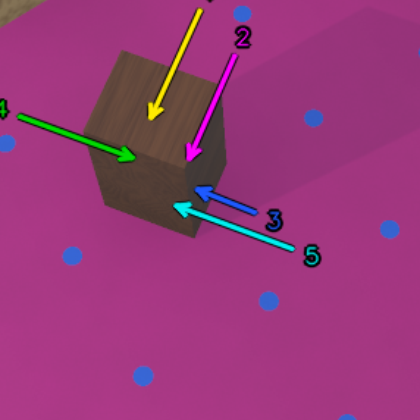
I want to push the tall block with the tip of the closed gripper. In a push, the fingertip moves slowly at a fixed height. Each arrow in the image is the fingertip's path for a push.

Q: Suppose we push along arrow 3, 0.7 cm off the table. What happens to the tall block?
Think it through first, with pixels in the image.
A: The push goes from (255, 212) to (197, 189).
In the image, it goes mostly left.
The center of mass is at (159, 148). Projected to the push's height, it's at (164, 176).
The push's line passes through the center of mass.
Pushing left, through the center of mass, slides it with almost no turn.
Answer: It slides along with almost no turn.
